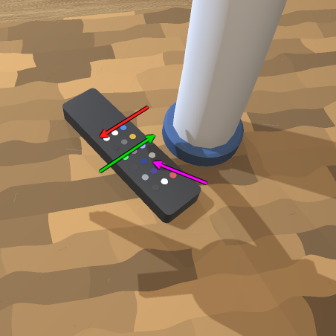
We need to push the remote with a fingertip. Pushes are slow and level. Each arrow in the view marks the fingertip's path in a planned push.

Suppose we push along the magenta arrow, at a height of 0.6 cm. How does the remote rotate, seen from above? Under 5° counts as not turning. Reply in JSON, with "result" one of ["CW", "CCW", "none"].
{"result": "CW"}
